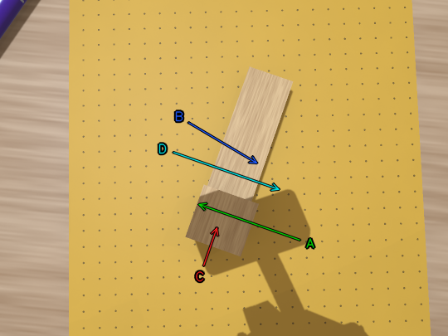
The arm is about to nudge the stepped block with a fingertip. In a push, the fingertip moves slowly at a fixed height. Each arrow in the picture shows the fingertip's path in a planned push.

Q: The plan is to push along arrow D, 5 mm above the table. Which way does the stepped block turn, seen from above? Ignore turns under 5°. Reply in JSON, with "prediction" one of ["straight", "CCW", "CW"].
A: {"prediction": "CW"}
